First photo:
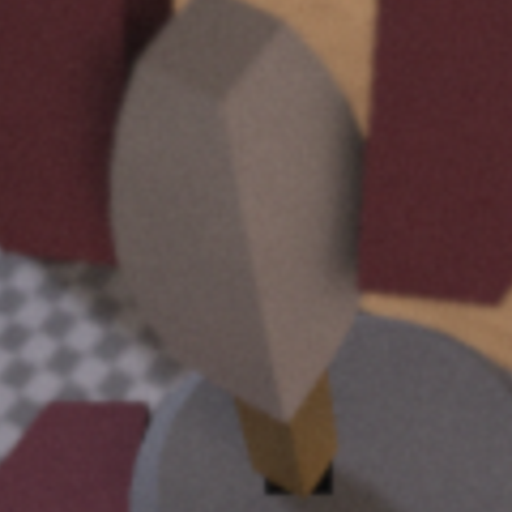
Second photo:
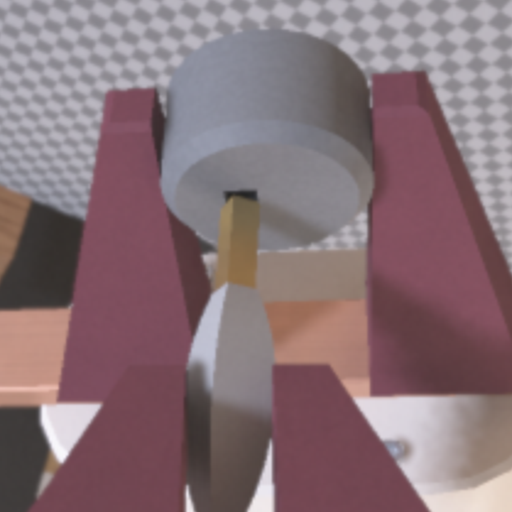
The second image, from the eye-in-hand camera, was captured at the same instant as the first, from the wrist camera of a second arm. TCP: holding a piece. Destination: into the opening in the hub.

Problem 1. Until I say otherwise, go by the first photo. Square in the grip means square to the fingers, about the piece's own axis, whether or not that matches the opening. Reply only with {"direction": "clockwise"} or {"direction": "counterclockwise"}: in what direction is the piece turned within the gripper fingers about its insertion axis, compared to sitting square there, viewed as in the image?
{"direction": "clockwise"}
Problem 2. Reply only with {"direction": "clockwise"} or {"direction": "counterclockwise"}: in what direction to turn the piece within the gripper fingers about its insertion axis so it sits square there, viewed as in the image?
{"direction": "counterclockwise"}
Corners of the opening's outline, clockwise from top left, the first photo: (265, 436), (333, 436), (333, 495), (263, 495)
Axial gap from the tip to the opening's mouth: 0.4 mm
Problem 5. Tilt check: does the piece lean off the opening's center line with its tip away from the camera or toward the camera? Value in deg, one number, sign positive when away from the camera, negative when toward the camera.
7
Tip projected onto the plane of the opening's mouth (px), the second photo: (240, 200)
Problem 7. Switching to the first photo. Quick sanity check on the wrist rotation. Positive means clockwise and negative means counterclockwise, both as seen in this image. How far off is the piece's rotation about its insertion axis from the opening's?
32°
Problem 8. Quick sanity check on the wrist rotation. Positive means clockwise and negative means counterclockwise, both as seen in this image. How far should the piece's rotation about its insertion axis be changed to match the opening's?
-32°
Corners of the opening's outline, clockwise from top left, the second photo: (223, 191), (256, 189), (259, 208), (227, 210)
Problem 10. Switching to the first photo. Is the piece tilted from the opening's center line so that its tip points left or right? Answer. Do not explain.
Right
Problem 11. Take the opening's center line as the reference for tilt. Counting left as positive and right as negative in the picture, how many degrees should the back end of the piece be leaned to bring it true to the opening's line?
-3°
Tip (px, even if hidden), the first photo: (296, 464)
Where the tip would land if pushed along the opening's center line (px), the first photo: (296, 467)
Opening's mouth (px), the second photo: (241, 200)
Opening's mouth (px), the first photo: (299, 465)
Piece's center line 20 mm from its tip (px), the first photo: (265, 308)
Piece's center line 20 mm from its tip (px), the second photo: (231, 347)
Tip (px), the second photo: (240, 203)
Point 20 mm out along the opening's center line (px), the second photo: (238, 336)
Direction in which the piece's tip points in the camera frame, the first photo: [0.05, 0.43, 0.90]
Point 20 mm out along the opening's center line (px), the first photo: (289, 270)
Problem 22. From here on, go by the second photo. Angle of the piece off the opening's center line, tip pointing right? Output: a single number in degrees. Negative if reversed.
2
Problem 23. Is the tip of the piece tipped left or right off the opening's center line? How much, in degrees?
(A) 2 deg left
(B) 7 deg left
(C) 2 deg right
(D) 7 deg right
C
